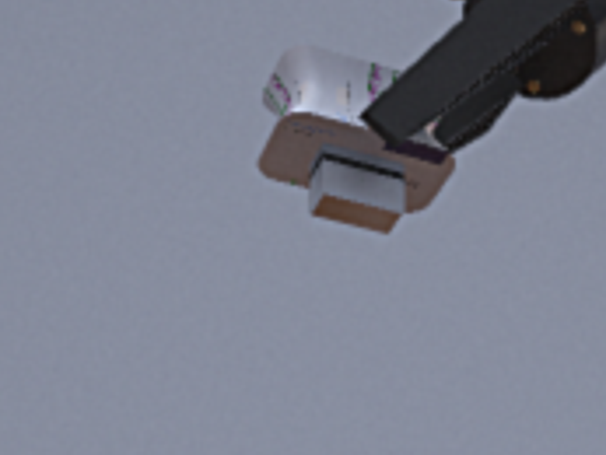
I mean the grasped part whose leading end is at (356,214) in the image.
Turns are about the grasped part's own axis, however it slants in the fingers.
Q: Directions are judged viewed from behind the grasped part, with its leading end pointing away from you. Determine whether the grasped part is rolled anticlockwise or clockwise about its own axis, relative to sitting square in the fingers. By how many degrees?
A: 2° clockwise
